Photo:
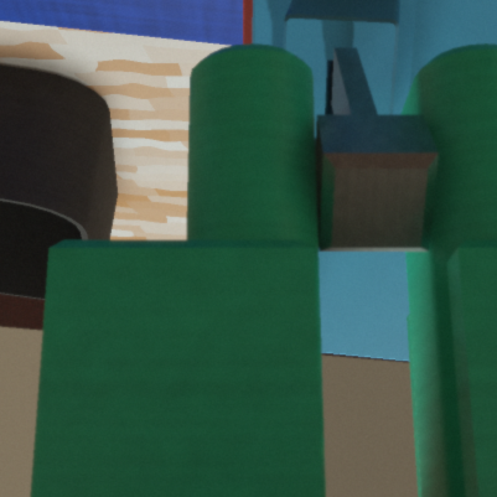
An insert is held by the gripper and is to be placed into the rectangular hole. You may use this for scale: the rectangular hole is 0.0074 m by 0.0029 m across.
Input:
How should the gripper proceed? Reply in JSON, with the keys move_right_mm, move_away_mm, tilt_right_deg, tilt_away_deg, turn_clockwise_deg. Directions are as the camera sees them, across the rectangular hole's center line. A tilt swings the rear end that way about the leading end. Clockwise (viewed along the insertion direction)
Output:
{"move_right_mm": -0.4, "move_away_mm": 2.3, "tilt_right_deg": -9, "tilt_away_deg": 1, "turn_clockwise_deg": 0}
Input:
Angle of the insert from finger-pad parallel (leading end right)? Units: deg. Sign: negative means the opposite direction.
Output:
0
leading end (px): (343, 76)
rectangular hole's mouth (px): (337, 89)
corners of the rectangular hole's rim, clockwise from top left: (326, 59), (351, 61), (348, 118), (324, 117)
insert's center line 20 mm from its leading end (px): (363, 149)
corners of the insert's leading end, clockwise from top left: (334, 47), (356, 47), (353, 104), (331, 104)
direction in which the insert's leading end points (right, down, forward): [0.00, -0.44, 0.90]
